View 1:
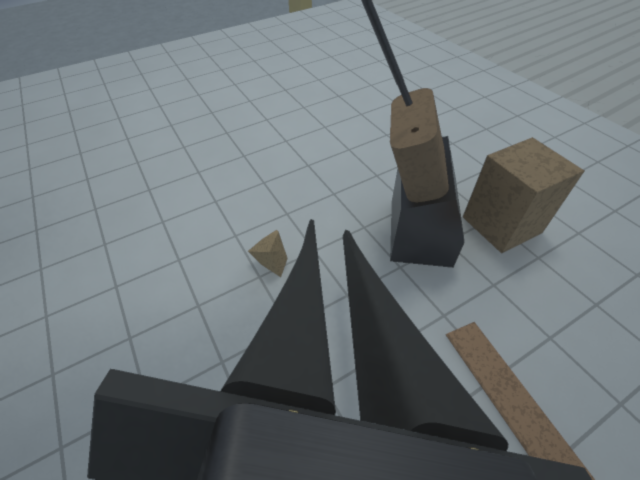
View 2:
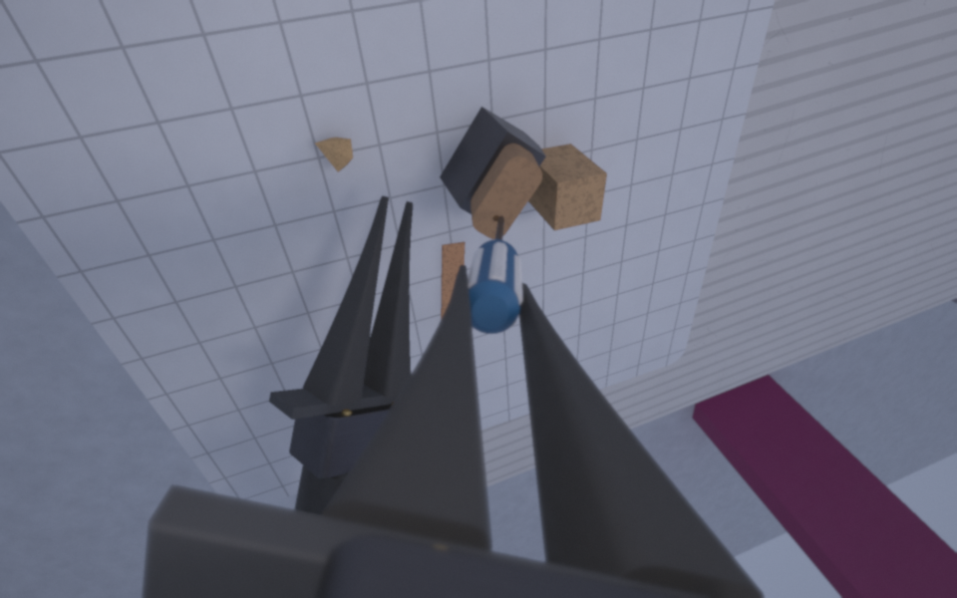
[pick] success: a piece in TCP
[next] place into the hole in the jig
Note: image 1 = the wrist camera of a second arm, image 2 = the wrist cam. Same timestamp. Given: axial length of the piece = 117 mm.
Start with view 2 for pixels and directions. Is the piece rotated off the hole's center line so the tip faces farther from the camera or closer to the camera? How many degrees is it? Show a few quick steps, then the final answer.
Tip at x=501, y=218
50 mm back along its center line: x=498, y=246
If it were straight, that would be at x=509, y=259
The difference has a component of 13.8 px closer to the camera
At about 2.34 px/mm, that's 13.8 / 2.34 = 5.9 mm
Its rear end leans asin(5.9 / 50) = 7° that way, so its tip points farther from the camera
Final answer: 7° farther
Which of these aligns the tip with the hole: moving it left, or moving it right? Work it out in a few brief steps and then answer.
Tip at x=501, y=218, hole at x=496, y=218
Gap along the axis ≈ 9.8 mm
Pushed straight in, it lands at x=500, y=212
Its miss has a component of 4.9 px right
Scale that way ≈ 2.01 px/mm
Offset = 4.9 / 2.01 = 2.4 mm
Final answer: left
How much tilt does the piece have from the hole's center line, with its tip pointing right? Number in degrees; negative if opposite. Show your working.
Tip at x=501, y=218
50 mm back along its center line: x=498, y=246
If it were straight, that would be at x=509, y=259
The difference has a component of 9.0 px left
At about 2.54 px/mm, that's 9.0 / 2.54 = 3.5 mm
Its rear end leans asin(3.5 / 50) = 4° that way, so its tip points right
Final answer: +4
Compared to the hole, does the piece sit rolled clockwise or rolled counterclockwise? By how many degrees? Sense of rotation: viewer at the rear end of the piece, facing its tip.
Hard to tell from this view: probably between 4° counterclockwise and 42° counterclockwise. I'd look again from closer, or from another side.
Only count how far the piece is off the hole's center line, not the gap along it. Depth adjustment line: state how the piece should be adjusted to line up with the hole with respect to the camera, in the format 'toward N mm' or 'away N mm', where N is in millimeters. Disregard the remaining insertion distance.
away 2.7 mm
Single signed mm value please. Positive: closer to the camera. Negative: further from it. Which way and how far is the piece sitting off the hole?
2.7
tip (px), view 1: x=409, y=104
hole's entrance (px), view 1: x=414, y=129
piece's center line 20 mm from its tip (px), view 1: x=390, y=58
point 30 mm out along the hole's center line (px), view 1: x=397, y=60
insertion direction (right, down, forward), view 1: [0.39, 0.63, 0.67]
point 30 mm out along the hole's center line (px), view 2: x=499, y=239
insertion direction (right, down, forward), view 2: [-0.03, -0.45, 0.89]
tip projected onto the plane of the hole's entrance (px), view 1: x=414, y=124
